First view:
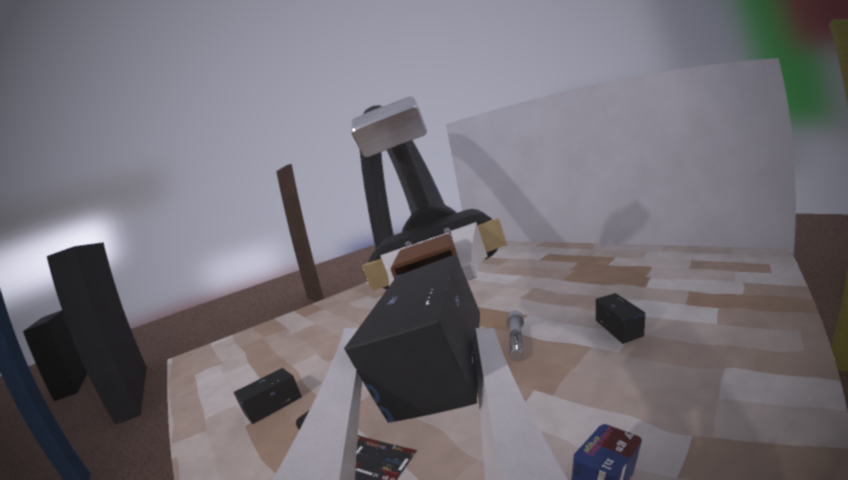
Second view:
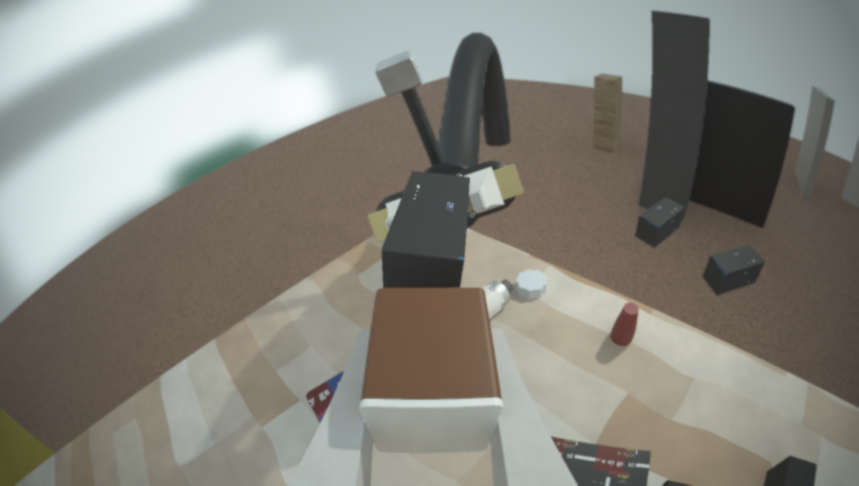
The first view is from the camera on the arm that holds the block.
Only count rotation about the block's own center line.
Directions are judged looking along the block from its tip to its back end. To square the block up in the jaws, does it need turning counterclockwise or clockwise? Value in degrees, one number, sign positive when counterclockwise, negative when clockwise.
24
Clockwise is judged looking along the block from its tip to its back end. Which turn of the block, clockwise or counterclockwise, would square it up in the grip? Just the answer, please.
counterclockwise
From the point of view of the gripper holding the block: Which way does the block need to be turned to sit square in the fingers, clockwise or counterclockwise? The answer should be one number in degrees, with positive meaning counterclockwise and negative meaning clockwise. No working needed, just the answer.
-24
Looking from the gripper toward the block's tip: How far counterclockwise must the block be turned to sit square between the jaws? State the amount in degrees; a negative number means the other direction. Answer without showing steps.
-24
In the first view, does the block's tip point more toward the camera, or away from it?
away
